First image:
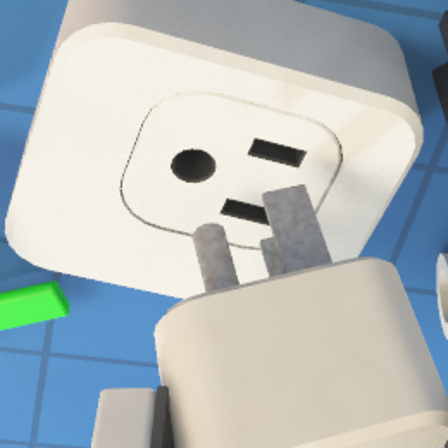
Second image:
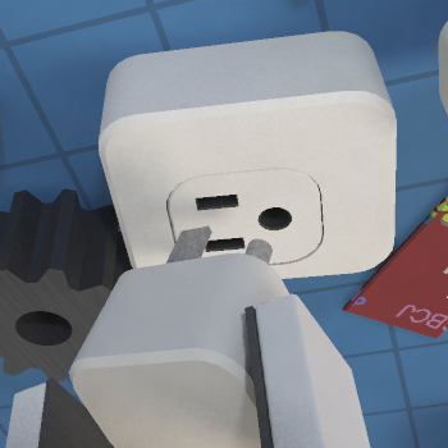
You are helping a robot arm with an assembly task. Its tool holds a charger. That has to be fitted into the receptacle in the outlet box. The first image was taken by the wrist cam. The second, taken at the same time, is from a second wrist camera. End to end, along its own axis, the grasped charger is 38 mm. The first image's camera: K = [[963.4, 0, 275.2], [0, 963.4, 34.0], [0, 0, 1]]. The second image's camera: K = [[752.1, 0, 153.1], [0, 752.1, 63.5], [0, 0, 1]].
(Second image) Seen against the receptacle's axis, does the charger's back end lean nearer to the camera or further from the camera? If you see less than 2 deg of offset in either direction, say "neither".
nearer

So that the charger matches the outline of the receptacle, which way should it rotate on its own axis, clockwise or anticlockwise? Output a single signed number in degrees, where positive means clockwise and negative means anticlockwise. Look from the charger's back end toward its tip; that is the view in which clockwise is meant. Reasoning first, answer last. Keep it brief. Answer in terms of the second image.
Across its tip, its midline runs from (198, 257) to (271, 245)
Matched to the receptacle, that would run from (194, 245) to (275, 257)
So it's rolled about 21° anticlockwise
=> 21

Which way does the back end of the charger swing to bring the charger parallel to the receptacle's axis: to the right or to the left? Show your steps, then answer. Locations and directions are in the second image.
Tip at (234, 251)
30 mm back along its center line: (186, 376)
If it were straight, that would be at (243, 396)
The difference has a component of 55.8 px to the left
At about 6.16 px/mm, that's 55.8 / 6.16 = 9.1 mm
Its back end leans asin(9.1 / 30) = 18° that way, so its tip points to the right
=> right

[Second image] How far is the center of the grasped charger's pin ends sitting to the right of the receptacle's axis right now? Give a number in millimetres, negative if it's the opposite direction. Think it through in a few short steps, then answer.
Tip at (234, 251), receptacle at (246, 221)
Gap along the axis ≈ 8.0 mm
Pushed straight in, it lands at (231, 220)
Its miss has a component of 13.9 px to the left
Scale that way ≈ 4.94 px/mm
Offset = 13.9 / 4.94 = 2.8 mm
=> -2.8

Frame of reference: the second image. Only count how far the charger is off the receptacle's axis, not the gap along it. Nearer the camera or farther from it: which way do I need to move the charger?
Farther from it.

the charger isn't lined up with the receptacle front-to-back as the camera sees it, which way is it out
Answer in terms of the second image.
forward, toward the camera
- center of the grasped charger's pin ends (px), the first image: (247, 221)
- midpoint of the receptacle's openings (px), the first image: (230, 175)
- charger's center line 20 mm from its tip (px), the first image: (284, 348)
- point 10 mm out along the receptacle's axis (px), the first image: (230, 222)
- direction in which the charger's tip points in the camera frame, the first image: [-0.27, -0.71, 0.65]
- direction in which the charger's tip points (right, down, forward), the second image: [0.35, -0.48, 0.81]
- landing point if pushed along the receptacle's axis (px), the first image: (246, 183)

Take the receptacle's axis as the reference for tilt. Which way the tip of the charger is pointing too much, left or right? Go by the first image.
It points too much to the left.
